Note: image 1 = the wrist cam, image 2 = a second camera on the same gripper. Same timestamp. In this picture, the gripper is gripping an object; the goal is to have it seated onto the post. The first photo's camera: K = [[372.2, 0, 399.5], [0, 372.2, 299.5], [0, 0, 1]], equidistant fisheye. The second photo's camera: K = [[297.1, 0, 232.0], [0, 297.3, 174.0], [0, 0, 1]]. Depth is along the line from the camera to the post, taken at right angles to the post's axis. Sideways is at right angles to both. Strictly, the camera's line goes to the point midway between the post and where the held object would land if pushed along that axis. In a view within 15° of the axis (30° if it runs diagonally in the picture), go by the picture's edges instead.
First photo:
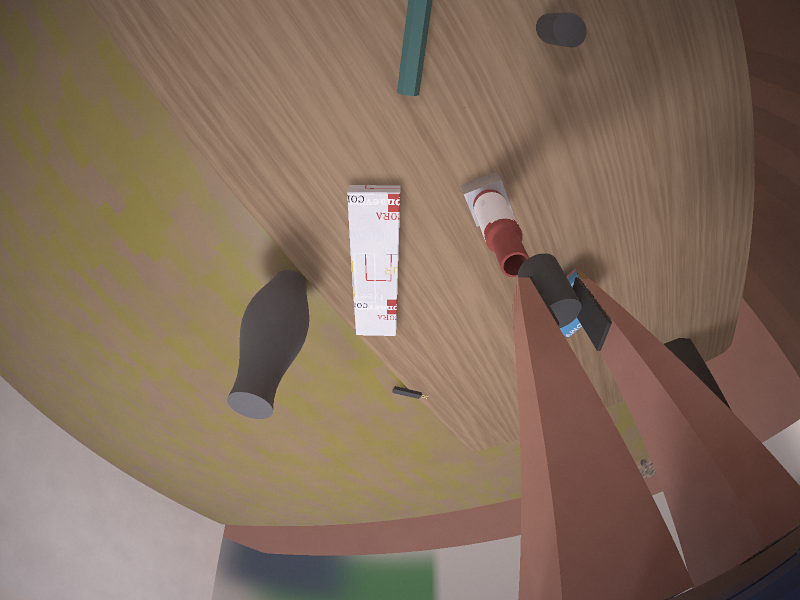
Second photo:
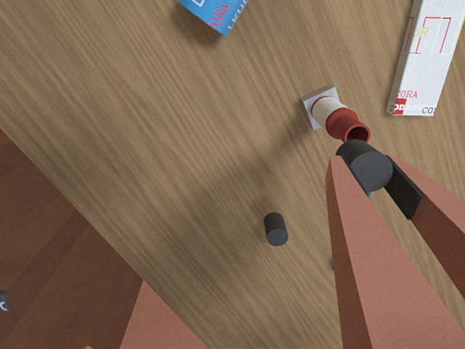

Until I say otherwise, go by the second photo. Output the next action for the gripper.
Tilt the object's tail end 6.2 deg right and 7.0 deg toward the bottom of the picture, pivoting on its leading end. Shift the object 5 mm right and 6 mm toward the top of the picture. Then guide it straight on.
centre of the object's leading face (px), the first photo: (537, 269)
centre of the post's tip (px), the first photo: (515, 265)
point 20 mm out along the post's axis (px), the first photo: (528, 295)
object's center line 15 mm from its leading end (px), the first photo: (551, 297)
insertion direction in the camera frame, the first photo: [0.00, -0.65, 0.76]
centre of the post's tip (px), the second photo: (357, 136)
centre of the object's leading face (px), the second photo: (353, 156)
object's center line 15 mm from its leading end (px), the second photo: (363, 166)
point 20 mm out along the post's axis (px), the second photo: (375, 151)
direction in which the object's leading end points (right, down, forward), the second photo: [0.10, -0.32, 0.94]
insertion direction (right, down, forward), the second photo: [-0.01, -0.43, 0.90]
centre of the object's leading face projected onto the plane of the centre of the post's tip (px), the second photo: (345, 148)
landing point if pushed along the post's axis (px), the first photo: (529, 253)
